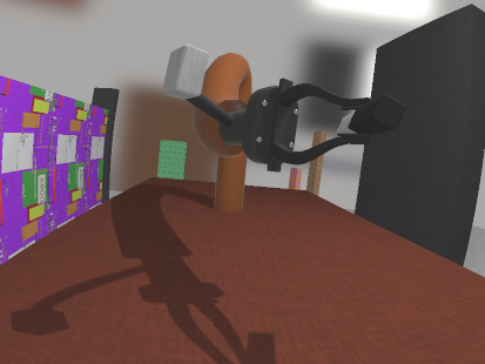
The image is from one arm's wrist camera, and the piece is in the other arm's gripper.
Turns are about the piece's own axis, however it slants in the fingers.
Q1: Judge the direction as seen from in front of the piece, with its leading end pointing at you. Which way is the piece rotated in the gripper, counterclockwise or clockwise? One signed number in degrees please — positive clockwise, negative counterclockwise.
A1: +18
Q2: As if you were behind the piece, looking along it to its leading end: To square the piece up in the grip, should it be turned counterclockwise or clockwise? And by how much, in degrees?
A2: Clockwise, 18 deg
